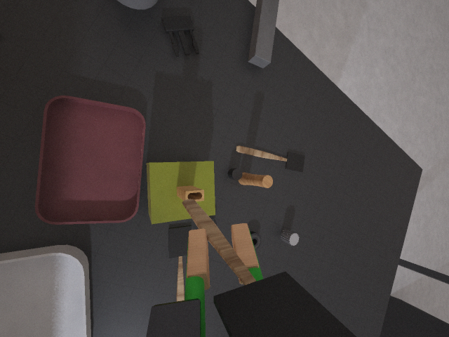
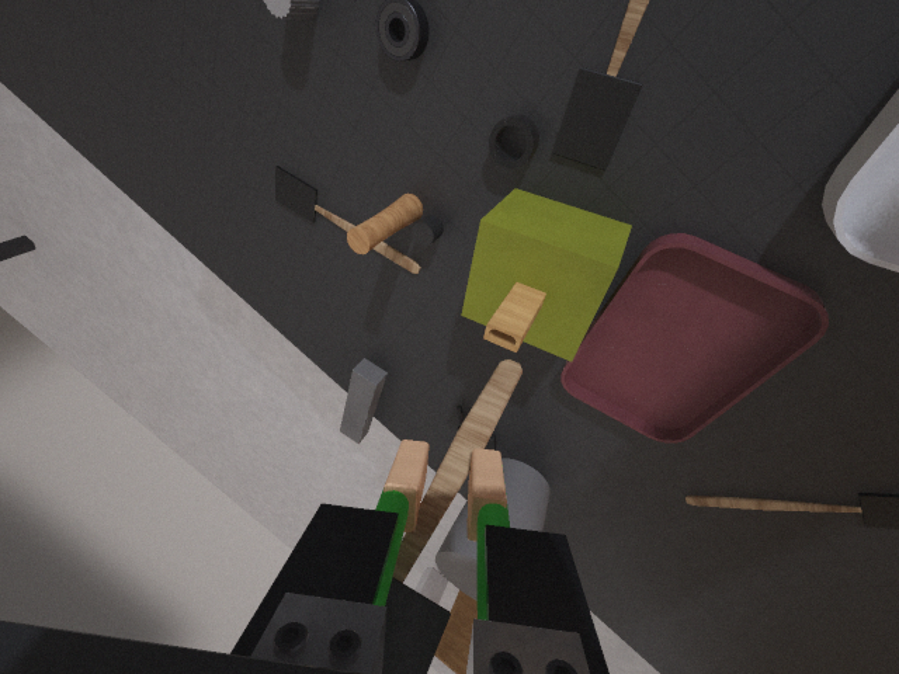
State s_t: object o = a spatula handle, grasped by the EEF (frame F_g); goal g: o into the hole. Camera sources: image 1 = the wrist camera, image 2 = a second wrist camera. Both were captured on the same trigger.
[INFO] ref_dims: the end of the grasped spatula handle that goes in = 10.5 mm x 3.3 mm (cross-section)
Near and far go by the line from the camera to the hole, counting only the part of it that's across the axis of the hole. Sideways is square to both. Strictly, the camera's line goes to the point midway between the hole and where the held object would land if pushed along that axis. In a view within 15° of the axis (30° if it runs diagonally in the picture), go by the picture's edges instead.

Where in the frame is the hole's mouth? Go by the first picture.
x=195, y=196
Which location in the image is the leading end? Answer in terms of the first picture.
x=187, y=200
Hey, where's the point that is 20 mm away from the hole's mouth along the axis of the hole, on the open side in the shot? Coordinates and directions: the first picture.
x=201, y=199
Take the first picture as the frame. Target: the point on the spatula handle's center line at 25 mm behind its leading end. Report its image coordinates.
x=195, y=211
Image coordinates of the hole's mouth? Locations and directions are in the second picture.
x=502, y=337
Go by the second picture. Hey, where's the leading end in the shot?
x=513, y=363
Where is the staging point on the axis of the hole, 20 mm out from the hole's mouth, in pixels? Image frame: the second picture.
x=485, y=364
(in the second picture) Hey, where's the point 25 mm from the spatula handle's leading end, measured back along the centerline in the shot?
x=495, y=396
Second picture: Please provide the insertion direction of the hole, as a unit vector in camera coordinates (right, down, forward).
[0.44, -0.56, 0.70]
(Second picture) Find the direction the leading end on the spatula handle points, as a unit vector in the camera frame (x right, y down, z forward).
[0.41, -0.45, 0.79]
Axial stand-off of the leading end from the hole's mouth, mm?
13 mm
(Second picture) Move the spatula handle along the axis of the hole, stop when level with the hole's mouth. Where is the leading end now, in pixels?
x=523, y=345
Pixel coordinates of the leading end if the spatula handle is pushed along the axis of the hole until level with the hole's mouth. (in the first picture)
x=183, y=198
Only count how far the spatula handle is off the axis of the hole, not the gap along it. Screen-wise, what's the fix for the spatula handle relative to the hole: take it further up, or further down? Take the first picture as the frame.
Take it further up on the screen.
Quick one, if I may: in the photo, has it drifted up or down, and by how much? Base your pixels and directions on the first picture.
Down, 6 mm
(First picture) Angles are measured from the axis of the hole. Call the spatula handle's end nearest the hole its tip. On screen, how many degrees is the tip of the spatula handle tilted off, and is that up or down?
7°, up
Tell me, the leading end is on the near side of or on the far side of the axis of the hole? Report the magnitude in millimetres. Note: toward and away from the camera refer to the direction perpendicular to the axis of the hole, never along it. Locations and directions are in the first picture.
Near side, 8 mm
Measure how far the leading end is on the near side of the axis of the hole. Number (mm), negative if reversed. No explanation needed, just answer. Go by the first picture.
8
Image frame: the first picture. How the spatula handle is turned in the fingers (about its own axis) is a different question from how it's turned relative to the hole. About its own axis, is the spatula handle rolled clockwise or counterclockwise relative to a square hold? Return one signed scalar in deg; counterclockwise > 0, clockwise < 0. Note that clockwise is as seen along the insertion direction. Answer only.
-6
